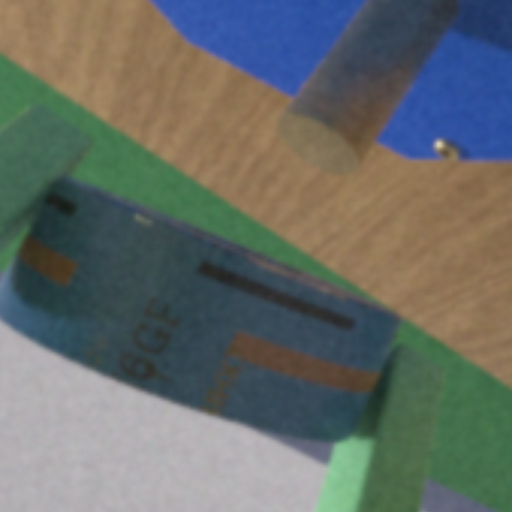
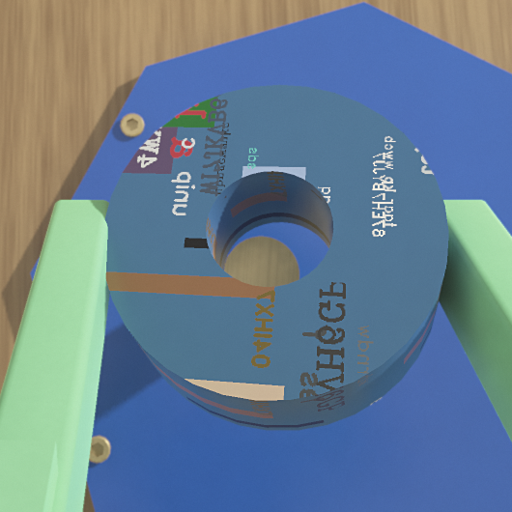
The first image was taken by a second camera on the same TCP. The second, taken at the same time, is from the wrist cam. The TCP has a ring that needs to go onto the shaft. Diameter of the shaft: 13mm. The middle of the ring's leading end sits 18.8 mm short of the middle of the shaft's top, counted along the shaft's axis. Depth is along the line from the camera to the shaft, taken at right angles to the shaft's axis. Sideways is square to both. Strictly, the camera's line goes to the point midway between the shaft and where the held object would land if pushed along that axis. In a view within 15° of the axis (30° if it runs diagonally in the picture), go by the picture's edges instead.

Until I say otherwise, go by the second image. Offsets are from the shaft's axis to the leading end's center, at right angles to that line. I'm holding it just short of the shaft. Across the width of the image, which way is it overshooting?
To the right.

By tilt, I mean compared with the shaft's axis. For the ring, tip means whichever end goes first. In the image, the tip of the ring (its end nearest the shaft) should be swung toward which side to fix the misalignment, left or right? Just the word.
left

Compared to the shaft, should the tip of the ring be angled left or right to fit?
Left.

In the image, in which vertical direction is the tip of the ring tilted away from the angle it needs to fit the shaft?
Down

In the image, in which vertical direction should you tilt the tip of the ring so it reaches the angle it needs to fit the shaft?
Up

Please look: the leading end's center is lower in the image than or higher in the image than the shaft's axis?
Lower

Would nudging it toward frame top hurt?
No
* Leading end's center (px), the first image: [240, 248]
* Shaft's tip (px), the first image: [317, 145]
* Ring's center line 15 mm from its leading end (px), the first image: [187, 358]
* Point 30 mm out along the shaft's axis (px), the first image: [191, 325]
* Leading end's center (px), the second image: [278, 273]
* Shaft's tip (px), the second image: [261, 274]
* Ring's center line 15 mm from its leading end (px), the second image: [269, 231]
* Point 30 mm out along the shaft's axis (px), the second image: [284, 261]
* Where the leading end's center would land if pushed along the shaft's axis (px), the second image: [265, 280]
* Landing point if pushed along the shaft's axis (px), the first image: [316, 140]

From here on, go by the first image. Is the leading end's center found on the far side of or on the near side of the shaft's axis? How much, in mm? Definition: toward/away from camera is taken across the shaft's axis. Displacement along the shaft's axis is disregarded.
Near side, 1.1 mm

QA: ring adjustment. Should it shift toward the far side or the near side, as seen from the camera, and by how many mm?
Far side, 1.1 mm
